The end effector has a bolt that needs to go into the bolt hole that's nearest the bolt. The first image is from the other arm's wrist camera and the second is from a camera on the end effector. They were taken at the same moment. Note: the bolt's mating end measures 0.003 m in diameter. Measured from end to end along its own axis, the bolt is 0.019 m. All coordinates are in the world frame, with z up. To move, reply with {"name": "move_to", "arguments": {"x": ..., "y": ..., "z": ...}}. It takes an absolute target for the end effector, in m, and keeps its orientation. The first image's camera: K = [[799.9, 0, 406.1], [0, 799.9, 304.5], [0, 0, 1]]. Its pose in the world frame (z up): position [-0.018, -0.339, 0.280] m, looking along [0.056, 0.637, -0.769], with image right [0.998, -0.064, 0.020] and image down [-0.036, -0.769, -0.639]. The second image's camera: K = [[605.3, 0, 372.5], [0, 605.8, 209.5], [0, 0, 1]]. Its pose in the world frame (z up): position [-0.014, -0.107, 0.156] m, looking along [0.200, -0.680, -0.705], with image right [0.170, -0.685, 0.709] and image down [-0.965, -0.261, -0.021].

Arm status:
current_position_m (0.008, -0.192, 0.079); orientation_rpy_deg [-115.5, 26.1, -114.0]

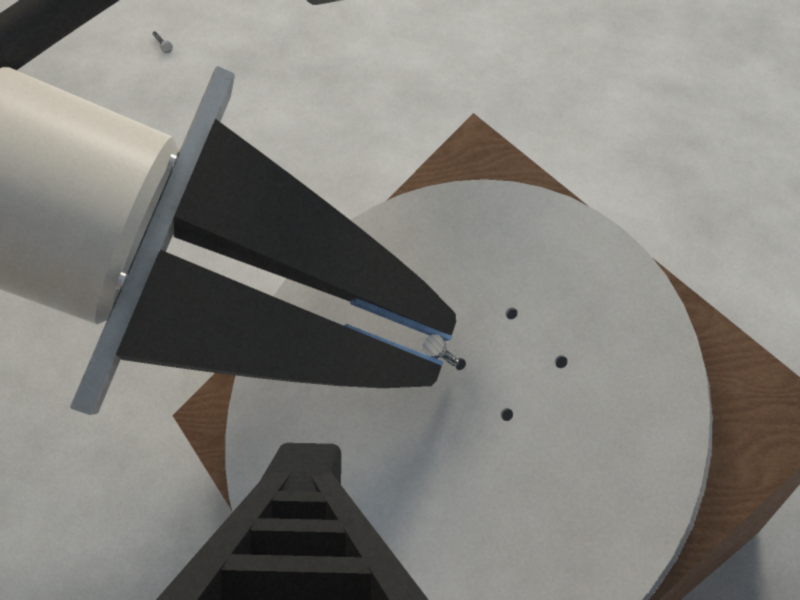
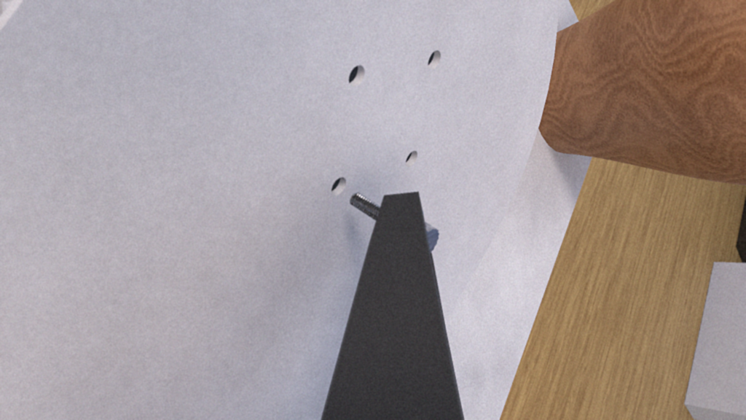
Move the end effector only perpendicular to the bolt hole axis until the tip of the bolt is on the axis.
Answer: {"name": "move_to", "arguments": {"x": 0.008, "y": -0.192, "z": 0.079}}
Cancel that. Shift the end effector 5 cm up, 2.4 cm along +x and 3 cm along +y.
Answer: {"name": "move_to", "arguments": {"x": 0.032, "y": -0.162, "z": 0.129}}
